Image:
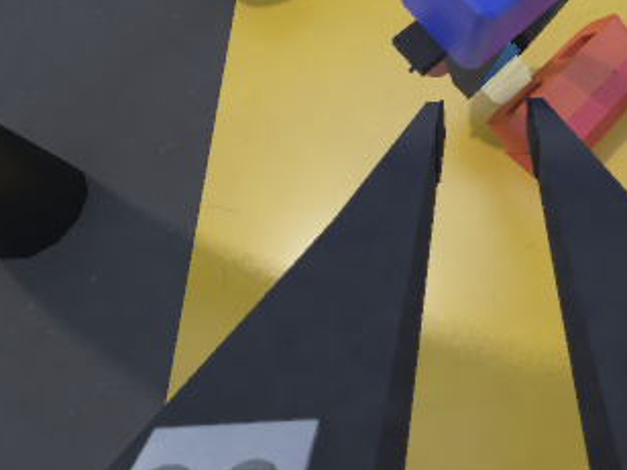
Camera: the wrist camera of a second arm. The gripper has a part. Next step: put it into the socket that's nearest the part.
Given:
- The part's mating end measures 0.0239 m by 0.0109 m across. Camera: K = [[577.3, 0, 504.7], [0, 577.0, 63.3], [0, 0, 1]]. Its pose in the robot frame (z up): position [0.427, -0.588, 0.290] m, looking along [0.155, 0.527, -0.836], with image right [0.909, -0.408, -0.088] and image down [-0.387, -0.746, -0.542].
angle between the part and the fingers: 72 degrees
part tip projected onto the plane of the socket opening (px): (525, 100)

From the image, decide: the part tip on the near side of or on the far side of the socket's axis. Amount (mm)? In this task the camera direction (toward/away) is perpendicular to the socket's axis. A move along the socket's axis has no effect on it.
Hard to tell from this view: probably between 11.0 mm to the near side and 9.0 mm to the far side. I'd look again from closer, or from another side.

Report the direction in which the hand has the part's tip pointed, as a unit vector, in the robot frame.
[0.37, -0.69, -0.62]
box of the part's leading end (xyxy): [502, 76, 531, 104]

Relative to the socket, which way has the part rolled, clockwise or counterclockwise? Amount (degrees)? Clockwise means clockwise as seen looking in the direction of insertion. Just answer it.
21 degrees clockwise

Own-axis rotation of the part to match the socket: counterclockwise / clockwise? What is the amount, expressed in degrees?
21 degrees counterclockwise
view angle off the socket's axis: 77 degrees
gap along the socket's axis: 6.8 mm

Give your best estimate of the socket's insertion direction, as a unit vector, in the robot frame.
[0.31, -0.74, -0.60]

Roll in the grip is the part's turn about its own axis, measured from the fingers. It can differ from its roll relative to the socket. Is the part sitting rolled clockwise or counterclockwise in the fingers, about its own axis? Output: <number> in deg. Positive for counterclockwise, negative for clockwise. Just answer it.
-21
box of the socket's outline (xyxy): [503, 81, 544, 115]
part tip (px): (516, 90)
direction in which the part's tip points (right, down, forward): [0.67, 0.71, 0.21]
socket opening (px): (523, 98)
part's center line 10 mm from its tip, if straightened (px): (504, 75)
